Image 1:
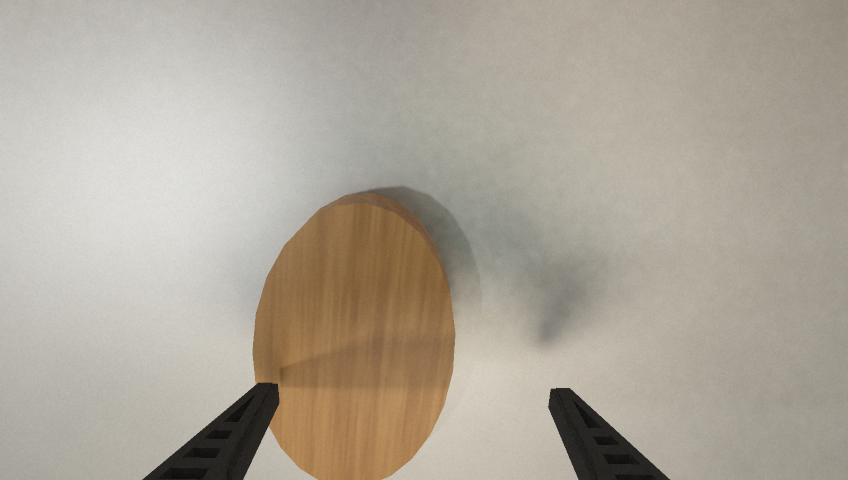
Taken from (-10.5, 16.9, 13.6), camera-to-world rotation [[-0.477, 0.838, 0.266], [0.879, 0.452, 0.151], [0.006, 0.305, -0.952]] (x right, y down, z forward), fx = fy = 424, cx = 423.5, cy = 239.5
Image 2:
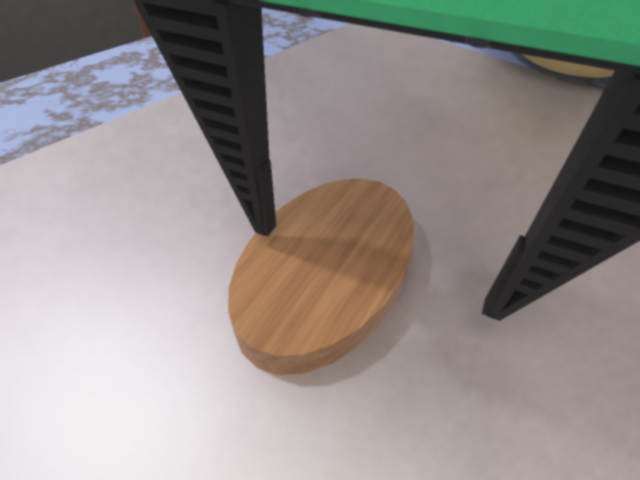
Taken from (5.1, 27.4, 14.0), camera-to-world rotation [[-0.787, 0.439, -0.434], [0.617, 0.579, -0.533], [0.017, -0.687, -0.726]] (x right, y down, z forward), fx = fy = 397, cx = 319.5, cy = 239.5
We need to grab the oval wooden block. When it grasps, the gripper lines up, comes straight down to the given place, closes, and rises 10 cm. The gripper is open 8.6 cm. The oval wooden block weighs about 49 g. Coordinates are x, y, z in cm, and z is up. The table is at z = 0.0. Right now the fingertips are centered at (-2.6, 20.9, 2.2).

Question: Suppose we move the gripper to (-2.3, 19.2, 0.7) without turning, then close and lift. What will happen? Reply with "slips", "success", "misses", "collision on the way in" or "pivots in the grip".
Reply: success
